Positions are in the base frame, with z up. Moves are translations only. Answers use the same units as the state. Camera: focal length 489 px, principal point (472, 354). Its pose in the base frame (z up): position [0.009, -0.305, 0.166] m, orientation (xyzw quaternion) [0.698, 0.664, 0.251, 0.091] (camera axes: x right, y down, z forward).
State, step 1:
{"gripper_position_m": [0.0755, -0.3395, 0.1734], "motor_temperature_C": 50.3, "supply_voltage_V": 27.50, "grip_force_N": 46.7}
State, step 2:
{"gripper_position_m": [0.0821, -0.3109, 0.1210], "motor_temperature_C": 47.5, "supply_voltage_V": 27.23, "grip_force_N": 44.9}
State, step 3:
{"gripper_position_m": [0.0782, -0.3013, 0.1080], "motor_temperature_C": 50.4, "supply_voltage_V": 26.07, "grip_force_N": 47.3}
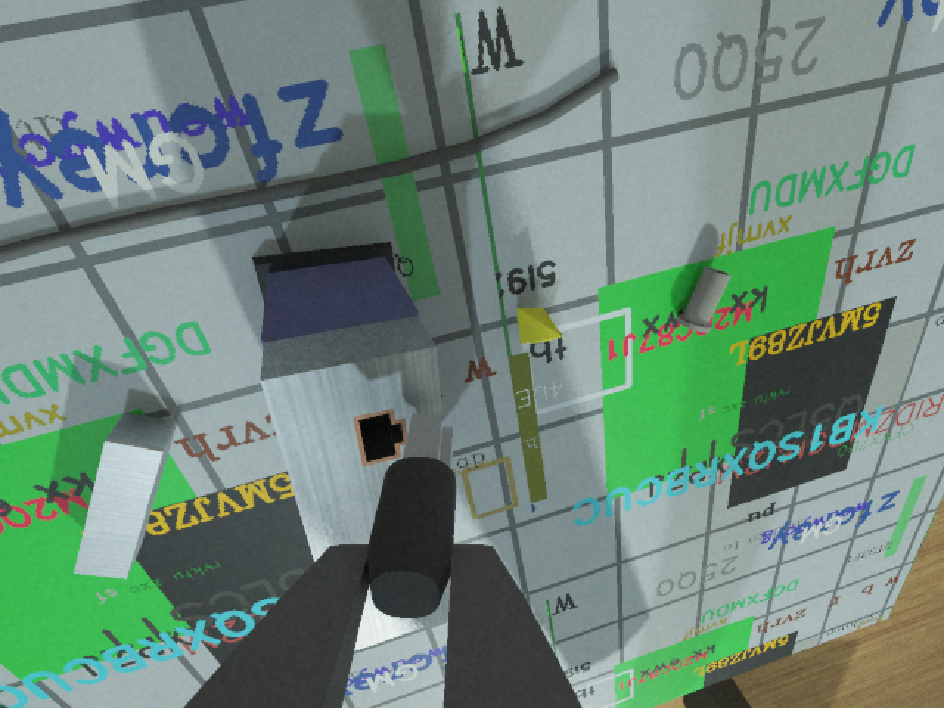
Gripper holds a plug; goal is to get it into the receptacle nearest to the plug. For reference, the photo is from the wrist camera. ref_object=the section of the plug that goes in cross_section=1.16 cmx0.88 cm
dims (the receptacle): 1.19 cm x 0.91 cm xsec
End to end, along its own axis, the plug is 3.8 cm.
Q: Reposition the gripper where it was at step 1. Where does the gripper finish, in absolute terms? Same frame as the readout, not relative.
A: [0.0755, -0.3395, 0.1734]
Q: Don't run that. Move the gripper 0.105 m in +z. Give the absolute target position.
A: [0.0782, -0.3013, 0.2130]
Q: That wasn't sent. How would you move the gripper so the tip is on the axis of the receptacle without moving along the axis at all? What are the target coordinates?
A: [0.0806, -0.3117, 0.1090]
